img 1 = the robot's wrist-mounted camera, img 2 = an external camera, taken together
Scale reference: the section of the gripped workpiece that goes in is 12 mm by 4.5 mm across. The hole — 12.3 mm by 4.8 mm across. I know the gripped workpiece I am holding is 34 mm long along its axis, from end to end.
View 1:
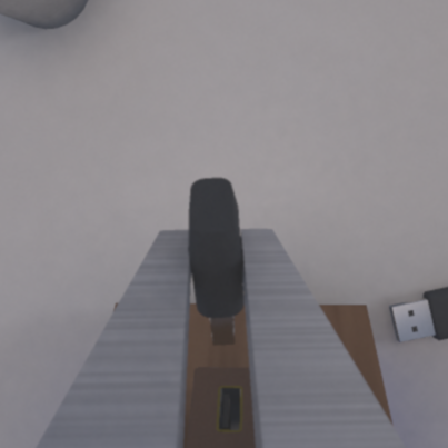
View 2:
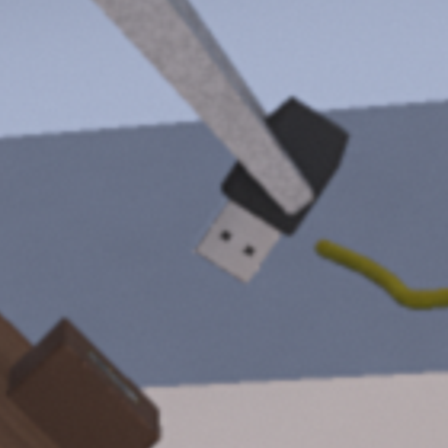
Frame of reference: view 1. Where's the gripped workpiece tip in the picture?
[223, 320]

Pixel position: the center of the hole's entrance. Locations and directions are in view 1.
[229, 408]

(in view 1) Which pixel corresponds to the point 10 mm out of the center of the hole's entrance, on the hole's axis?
[229, 379]

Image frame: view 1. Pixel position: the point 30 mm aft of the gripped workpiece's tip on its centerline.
[213, 220]

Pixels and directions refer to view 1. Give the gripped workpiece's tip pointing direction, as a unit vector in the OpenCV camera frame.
[0.06, 0.68, 0.73]

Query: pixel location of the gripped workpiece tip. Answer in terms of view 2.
[219, 265]

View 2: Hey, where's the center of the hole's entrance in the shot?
[113, 376]

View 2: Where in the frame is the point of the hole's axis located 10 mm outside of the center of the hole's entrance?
[150, 340]

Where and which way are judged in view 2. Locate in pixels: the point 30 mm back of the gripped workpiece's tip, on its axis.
[308, 133]

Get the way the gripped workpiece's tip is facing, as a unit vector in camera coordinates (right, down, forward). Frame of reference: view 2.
[-0.55, 0.83, 0.10]

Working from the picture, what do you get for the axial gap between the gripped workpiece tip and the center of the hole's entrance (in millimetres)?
29.1 mm

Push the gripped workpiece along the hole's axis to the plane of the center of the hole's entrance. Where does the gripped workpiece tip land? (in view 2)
[108, 371]

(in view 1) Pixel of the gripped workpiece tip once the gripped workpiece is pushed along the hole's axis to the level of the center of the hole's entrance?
[226, 412]

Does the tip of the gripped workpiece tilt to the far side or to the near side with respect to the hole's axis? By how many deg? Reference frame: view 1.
Far side, 11.7 deg

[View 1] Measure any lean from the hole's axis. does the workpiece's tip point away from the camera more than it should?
yes

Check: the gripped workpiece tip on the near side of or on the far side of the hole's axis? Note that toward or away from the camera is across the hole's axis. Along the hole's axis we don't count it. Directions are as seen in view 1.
Near side

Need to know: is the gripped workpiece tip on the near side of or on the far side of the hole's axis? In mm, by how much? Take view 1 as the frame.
Near side, 1.1 mm

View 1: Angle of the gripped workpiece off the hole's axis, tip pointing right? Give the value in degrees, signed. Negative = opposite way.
2.0

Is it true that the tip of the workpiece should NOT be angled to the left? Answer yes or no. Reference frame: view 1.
no

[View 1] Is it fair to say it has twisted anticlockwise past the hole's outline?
Yes

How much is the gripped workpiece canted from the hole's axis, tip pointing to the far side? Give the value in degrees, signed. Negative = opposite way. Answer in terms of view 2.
1.2
